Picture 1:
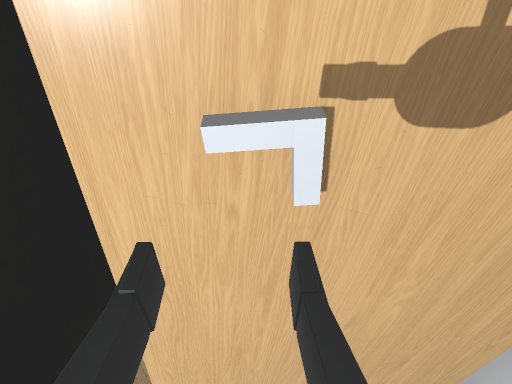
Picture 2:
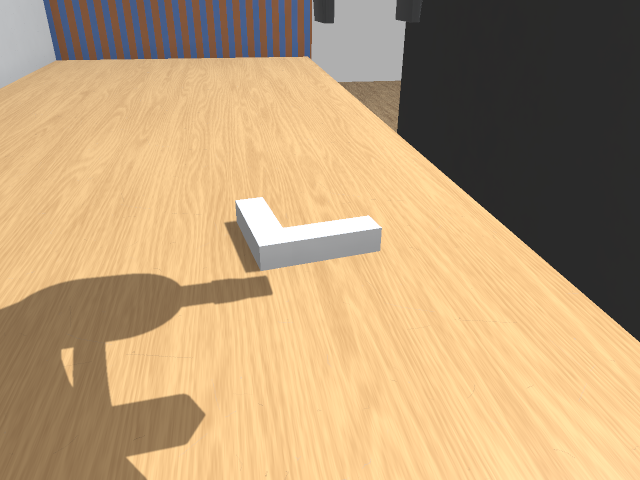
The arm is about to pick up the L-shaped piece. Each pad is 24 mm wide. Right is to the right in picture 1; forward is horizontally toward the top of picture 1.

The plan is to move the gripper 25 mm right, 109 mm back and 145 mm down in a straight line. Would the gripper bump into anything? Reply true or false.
false
